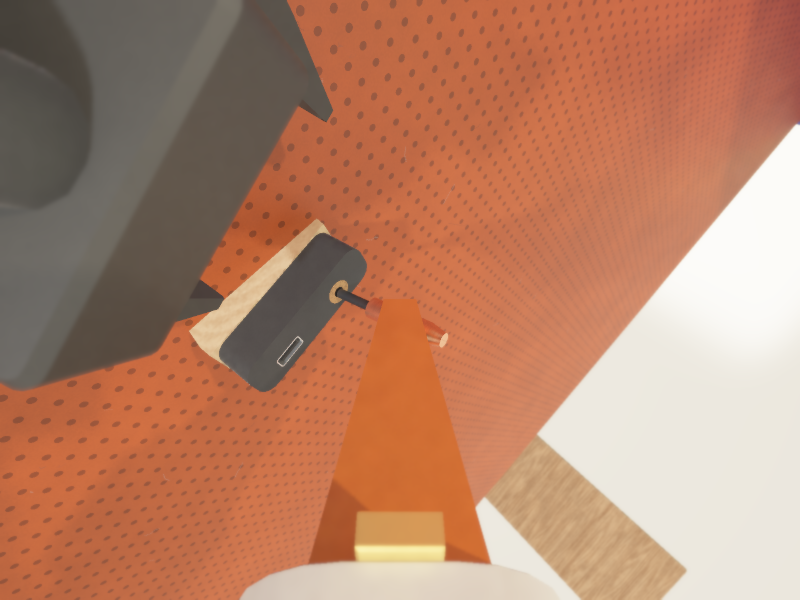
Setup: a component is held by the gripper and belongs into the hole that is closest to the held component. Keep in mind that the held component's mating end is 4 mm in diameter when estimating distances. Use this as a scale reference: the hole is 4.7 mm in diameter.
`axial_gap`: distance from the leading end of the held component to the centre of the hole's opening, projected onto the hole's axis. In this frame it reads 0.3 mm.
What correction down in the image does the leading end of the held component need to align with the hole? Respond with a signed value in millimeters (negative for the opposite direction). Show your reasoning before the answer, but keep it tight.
Tip at (339, 292), hole at (338, 291)
Gap along the axis ≈ 0.3 mm
Pushed straight in, it lands at (338, 292)
Its miss has a component of 0.6 px down in the image
Scale that way ≈ 2.39 px/mm
Offset = 0.6 / 2.39 = 0.3 mm
So: -0.3

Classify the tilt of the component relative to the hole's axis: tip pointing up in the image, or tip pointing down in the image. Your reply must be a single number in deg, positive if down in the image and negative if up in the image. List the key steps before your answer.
Tip at (339, 292)
50 mm back along its center line: (439, 338)
If it were straight, that would be at (433, 349)
The difference has a component of 12.9 px up in the image
At about 2.72 px/mm, that's 12.9 / 2.72 = 4.7 mm
Its back end leans asin(4.7 / 50) = 5° that way, so its tip points down in the image
So: 5
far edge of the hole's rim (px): (341, 293)
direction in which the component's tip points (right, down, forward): [-0.80, -0.34, 0.50]
